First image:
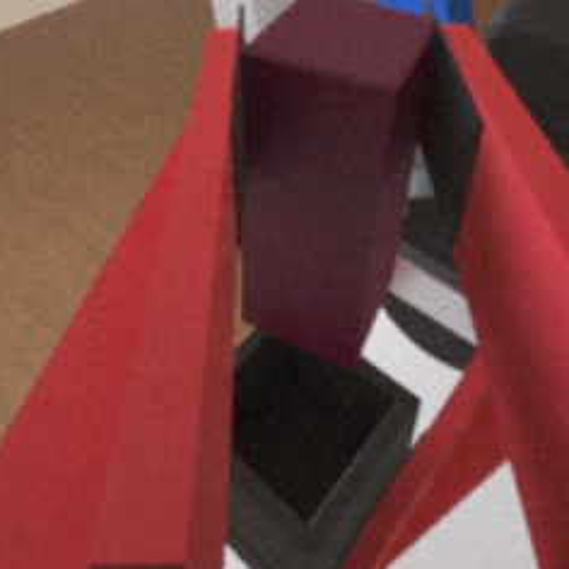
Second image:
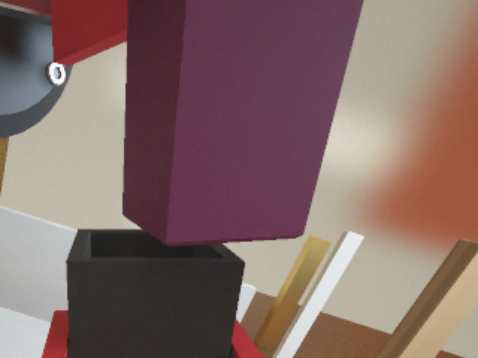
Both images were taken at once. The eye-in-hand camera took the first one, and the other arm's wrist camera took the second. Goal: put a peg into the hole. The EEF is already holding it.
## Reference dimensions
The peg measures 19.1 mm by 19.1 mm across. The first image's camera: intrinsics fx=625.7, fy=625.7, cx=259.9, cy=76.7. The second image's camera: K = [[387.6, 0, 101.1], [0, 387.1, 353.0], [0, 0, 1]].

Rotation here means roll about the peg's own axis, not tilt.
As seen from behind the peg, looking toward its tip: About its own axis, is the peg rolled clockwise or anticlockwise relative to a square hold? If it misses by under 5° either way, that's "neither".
clockwise
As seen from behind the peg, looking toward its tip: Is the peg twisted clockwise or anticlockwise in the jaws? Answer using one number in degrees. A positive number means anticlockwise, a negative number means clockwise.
-27
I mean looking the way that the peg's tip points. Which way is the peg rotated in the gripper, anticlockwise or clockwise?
clockwise
